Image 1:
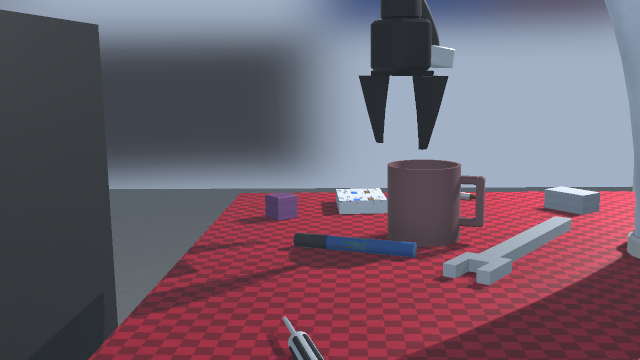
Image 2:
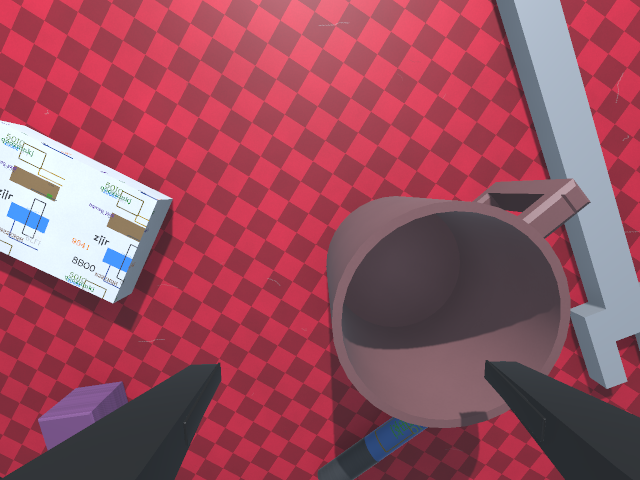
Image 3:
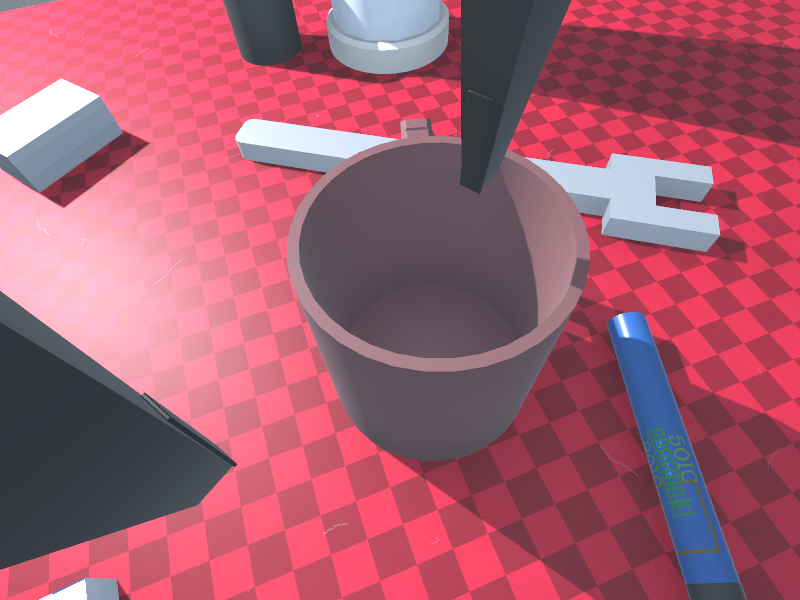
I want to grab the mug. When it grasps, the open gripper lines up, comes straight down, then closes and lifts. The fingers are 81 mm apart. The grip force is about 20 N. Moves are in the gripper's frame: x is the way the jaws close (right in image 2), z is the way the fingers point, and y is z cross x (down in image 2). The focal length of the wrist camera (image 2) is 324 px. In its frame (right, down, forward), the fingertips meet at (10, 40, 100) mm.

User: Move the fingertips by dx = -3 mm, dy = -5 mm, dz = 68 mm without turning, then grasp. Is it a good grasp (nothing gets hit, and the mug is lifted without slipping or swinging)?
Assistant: Yes

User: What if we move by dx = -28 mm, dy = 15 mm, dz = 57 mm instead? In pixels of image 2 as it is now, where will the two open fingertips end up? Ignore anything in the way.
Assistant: (200, 334) and (366, 333)

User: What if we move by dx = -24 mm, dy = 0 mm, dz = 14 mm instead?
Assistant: (162, 350) and (394, 347)

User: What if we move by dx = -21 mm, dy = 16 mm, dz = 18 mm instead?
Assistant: (181, 385) and (400, 383)

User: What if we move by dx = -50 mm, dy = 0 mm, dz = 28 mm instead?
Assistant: (115, 332) and (321, 330)
